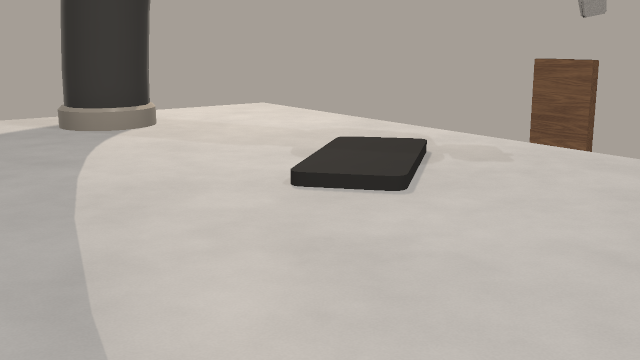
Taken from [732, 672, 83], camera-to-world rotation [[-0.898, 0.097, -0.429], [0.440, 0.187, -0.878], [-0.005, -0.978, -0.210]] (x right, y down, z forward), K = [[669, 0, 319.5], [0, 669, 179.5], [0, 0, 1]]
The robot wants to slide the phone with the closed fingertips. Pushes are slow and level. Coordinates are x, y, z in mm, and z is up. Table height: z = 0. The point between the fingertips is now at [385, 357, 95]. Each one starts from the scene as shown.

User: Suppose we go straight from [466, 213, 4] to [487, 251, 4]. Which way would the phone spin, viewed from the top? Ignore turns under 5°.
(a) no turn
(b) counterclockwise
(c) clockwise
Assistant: a

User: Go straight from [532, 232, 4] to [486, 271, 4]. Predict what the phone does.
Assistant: It slides, and turns clockwise by about 25° (seen from above).

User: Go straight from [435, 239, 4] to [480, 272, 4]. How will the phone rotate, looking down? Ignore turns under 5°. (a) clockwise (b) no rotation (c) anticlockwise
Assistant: b
